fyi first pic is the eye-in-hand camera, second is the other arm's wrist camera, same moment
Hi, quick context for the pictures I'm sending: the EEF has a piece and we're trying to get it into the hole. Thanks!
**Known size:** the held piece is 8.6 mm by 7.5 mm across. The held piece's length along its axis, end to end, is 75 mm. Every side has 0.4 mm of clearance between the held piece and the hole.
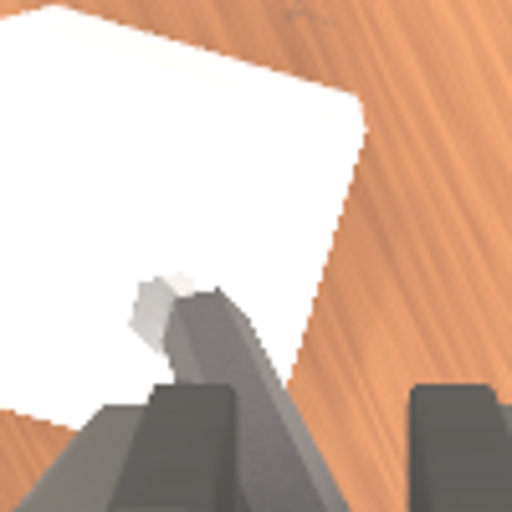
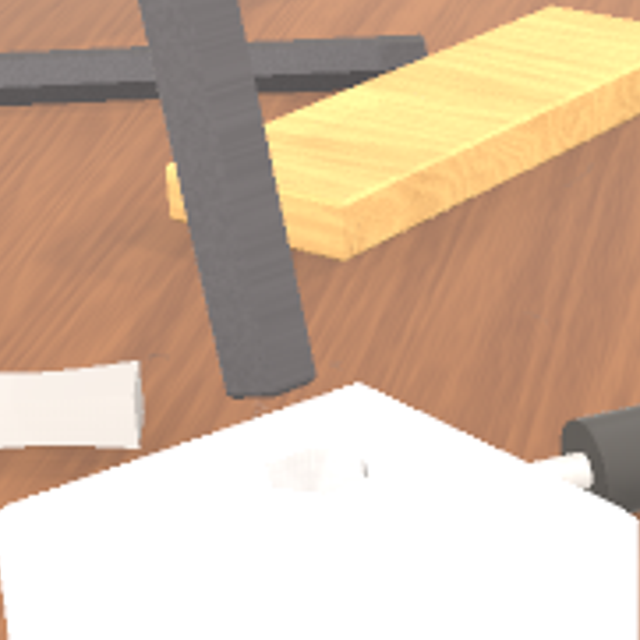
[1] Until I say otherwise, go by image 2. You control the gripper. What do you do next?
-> Tilt the piece's tail end 7° right and 8° toward the camera, pivoting on its tip. Move the piece 3.3 mm right and 1.9 mm toward the camera. Then push it straight in.
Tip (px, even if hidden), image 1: (205, 328)
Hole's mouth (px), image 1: (172, 315)
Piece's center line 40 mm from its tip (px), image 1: (268, 483)
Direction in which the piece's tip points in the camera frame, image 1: [-0.18, -0.26, 0.95]
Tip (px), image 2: (271, 385)
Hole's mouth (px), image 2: (317, 469)
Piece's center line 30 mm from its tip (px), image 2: (192, 23)
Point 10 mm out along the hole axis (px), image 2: (309, 359)
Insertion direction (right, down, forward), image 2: [-0.01, 0.88, 0.48]
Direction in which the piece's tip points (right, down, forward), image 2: [0.14, 0.91, 0.38]
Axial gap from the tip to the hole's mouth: 7.0 mm
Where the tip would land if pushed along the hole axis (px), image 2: (277, 461)
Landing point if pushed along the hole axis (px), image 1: (210, 310)
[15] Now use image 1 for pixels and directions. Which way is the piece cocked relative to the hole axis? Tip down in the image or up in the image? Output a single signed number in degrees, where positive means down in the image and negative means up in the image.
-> -1
